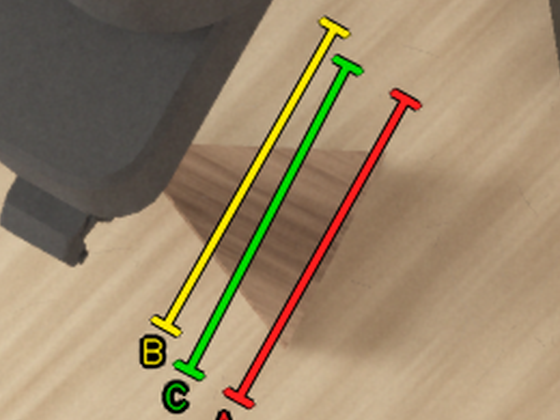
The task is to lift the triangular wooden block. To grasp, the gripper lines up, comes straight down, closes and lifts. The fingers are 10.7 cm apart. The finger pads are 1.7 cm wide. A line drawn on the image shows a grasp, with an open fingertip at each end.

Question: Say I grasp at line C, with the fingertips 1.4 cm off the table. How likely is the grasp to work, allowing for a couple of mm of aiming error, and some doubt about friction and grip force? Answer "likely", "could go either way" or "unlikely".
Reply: likely
